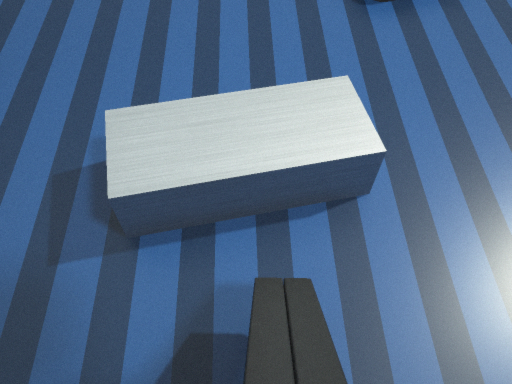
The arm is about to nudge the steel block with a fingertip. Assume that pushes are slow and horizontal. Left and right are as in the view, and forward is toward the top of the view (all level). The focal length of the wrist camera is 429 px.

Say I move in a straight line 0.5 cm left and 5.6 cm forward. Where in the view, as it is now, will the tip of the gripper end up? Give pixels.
[261, 125]

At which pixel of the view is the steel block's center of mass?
[241, 153]

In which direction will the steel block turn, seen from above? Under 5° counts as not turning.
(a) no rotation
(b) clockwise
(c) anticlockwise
c

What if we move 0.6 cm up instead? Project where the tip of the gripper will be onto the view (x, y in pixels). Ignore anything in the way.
[284, 284]

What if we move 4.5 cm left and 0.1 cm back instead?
[95, 297]
